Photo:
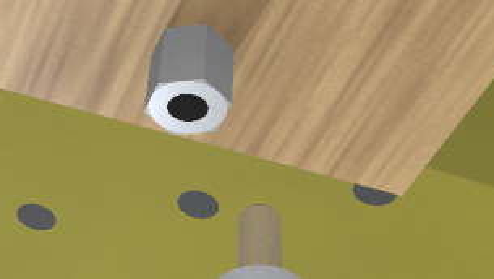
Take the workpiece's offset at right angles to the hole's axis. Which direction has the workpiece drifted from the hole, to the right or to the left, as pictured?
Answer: It has drifted to the right.

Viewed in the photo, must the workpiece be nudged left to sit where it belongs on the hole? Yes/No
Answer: Yes

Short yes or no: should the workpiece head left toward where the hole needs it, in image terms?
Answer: Yes

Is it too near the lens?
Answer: Yes
